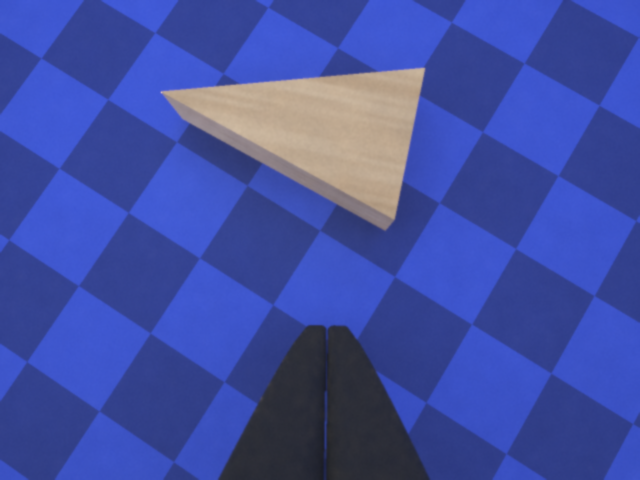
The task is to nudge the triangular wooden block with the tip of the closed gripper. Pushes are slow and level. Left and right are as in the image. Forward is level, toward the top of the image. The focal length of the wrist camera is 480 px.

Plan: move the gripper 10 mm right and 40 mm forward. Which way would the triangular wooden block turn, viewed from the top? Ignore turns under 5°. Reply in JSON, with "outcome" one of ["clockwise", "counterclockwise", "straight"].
{"outcome": "counterclockwise"}

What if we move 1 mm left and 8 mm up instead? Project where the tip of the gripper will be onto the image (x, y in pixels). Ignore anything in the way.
(322, 342)
